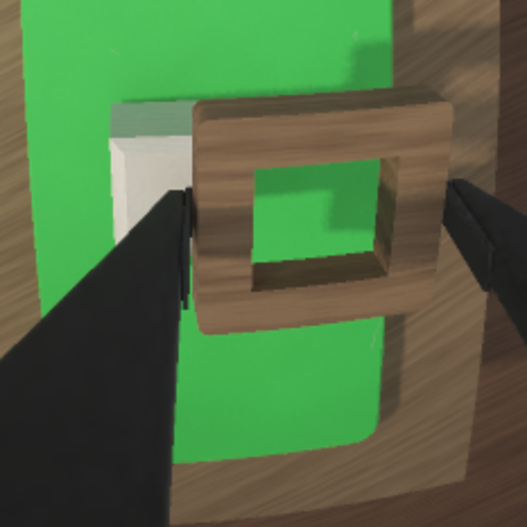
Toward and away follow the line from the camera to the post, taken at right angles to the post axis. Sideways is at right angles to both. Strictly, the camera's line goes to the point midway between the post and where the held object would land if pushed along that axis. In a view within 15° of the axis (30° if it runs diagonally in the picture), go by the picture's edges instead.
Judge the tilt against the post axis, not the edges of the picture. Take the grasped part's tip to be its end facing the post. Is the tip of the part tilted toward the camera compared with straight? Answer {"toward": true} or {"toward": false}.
{"toward": true}
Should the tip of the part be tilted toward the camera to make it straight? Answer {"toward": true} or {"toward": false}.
{"toward": false}
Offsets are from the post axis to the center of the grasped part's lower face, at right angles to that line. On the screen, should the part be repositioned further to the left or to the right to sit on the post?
It should be repositioned further to the left.
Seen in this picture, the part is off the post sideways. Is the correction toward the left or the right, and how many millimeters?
Toward the left, 17 mm
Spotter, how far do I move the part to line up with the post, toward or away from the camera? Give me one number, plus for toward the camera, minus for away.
+7 mm
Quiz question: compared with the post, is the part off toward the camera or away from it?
Away from it
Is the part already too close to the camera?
No
